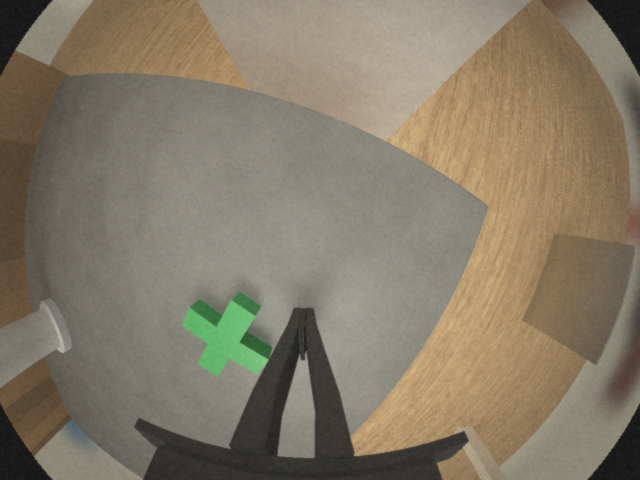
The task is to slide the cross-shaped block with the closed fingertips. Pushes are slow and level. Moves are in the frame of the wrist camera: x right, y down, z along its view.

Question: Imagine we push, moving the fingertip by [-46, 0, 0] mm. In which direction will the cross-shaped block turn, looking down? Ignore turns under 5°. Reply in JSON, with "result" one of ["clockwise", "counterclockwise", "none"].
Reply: {"result": "counterclockwise"}

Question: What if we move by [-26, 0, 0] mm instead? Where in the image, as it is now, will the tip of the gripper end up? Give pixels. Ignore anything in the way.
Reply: [267, 320]

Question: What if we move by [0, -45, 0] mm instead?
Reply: [303, 257]
